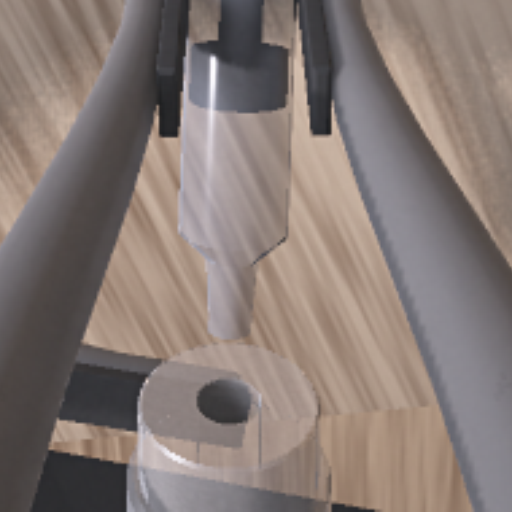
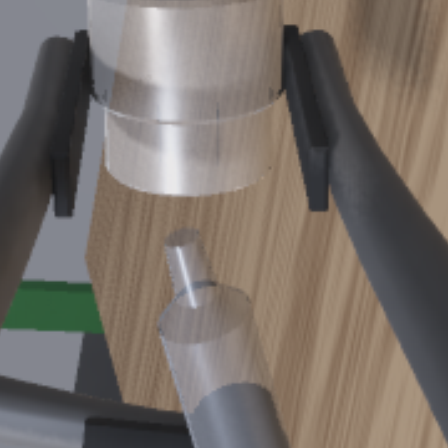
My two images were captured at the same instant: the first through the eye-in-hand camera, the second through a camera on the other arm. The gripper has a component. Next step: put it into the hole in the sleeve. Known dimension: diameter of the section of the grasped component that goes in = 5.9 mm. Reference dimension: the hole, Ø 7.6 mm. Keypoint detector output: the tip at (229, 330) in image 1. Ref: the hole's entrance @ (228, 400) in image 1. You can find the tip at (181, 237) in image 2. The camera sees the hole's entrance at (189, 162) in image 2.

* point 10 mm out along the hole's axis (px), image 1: (229, 325)
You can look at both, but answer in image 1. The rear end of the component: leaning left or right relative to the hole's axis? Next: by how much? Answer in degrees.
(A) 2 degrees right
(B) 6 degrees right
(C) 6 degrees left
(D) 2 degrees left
A
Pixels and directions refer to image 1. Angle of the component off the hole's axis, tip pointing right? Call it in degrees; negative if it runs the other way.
-2
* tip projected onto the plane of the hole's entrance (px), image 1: (229, 408)
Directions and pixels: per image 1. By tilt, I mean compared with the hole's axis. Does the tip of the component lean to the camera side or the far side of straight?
It leans to the camera side, by 14°.
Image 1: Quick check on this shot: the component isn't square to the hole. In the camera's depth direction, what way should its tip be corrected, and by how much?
Away from the camera, 14°
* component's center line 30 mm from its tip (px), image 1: (239, 65)
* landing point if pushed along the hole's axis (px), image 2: (179, 162)
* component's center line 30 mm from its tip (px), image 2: (240, 437)
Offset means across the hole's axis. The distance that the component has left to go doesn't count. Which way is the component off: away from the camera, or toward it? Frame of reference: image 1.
toward
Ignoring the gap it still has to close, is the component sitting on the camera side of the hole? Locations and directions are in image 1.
Yes
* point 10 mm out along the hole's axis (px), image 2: (191, 235)
